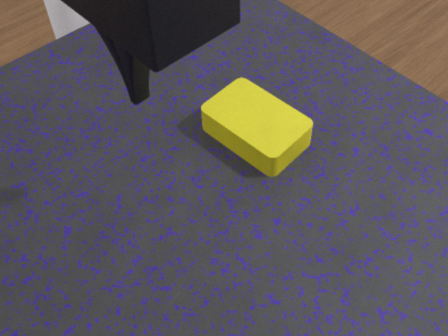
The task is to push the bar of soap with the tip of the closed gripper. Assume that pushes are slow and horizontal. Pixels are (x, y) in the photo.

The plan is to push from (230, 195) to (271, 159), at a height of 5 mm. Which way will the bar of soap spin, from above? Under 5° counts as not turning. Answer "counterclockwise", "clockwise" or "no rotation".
counterclockwise
